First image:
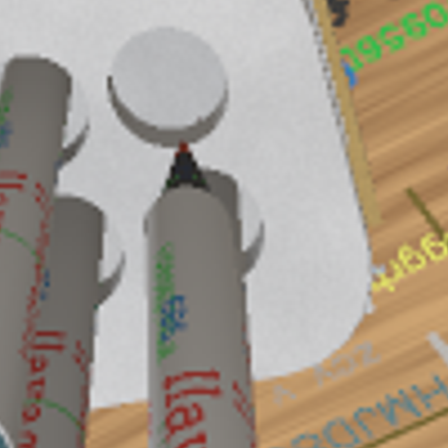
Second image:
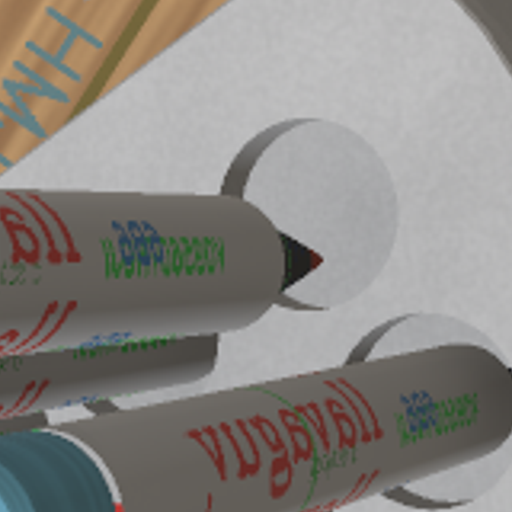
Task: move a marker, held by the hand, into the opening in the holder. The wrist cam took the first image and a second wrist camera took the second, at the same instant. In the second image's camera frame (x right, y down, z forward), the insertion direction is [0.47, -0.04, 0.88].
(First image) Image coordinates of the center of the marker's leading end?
[183, 144]

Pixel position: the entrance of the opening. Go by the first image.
[168, 87]

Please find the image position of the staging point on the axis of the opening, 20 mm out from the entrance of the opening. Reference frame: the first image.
[167, 155]

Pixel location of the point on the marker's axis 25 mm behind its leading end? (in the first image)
[189, 240]

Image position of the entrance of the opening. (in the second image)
[306, 214]

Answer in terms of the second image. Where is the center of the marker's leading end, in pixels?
[316, 260]

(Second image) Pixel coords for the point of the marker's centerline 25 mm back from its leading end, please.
[207, 264]

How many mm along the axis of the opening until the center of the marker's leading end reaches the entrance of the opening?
6.8 mm

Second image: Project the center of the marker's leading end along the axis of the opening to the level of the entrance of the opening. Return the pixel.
[343, 257]

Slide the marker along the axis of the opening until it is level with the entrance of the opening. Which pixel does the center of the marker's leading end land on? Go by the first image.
[183, 121]

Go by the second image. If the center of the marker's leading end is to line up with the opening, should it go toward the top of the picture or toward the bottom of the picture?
up

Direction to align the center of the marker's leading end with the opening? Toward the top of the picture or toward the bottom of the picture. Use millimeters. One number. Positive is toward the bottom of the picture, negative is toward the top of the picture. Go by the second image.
-4.2

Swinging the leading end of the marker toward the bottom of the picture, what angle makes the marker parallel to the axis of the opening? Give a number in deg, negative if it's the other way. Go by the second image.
-1

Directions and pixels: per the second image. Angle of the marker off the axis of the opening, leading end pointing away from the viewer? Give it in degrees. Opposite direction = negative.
1

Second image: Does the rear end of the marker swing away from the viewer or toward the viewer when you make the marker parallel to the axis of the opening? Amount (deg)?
1° away

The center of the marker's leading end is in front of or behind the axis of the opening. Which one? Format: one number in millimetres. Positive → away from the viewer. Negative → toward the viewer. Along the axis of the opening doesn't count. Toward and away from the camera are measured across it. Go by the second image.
-3.4

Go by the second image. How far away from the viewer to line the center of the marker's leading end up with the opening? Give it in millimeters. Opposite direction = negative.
3.4
